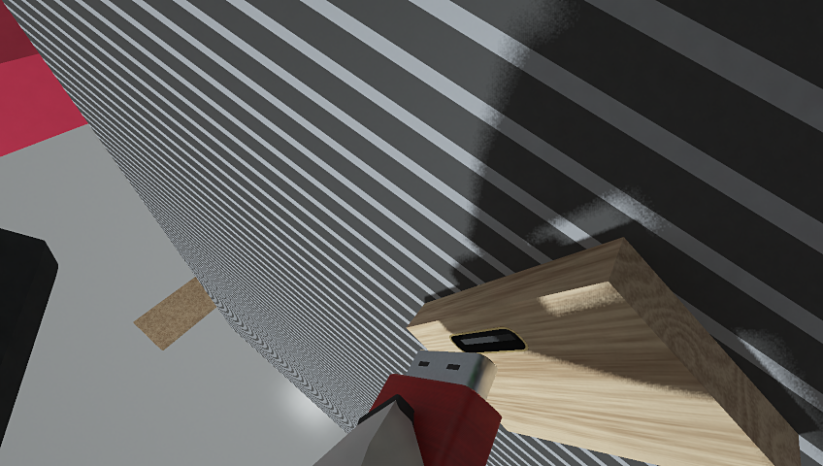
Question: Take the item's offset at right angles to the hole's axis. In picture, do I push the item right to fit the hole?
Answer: Yes
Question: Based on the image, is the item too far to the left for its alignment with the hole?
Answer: Yes
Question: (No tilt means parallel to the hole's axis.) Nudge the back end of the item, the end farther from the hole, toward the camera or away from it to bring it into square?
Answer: Toward the camera
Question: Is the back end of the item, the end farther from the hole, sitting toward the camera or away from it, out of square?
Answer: Away from it
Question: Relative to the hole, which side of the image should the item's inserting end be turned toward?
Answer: Right
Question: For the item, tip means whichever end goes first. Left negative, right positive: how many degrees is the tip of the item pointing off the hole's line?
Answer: -6°
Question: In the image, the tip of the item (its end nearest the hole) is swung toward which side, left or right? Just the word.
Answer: left
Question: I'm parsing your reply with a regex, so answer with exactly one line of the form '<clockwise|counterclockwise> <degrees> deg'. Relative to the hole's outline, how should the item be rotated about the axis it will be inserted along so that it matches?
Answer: counterclockwise 7 deg
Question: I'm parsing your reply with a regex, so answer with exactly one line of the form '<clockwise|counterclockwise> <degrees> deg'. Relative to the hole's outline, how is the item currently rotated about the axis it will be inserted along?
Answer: clockwise 7 deg
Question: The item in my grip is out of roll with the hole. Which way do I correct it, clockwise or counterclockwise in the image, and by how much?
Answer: Counterclockwise, by 7°.
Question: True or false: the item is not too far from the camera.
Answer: True
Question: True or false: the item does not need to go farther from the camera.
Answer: False
